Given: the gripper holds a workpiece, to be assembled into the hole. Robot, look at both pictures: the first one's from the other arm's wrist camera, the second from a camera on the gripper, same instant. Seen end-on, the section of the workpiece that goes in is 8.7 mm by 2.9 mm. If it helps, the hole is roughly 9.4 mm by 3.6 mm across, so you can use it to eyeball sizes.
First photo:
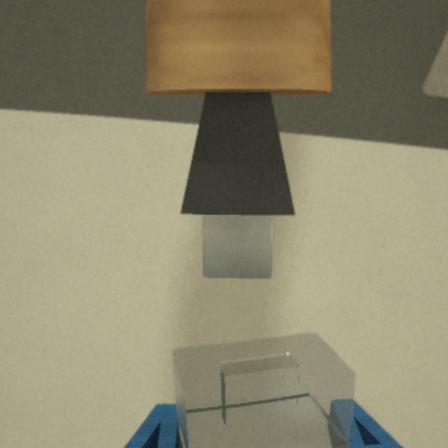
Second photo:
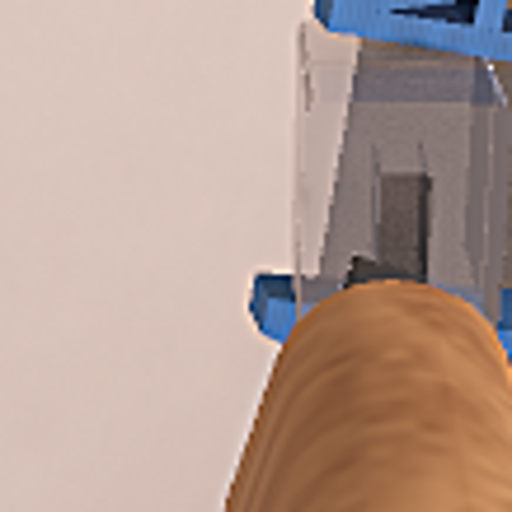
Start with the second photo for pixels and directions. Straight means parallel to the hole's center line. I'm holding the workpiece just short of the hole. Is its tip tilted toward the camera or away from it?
Away from the camera.

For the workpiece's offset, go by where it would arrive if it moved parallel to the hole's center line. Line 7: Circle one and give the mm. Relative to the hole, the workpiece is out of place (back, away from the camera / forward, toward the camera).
Back, away from the camera, 0.7 mm

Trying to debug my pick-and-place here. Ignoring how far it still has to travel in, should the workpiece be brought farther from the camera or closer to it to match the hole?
Closer

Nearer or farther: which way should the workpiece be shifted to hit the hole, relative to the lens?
Nearer

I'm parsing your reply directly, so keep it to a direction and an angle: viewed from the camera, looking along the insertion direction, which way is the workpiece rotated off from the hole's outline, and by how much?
clockwise 16°

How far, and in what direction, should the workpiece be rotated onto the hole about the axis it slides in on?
16 degrees counterclockwise

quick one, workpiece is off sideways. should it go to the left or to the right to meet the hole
to the right
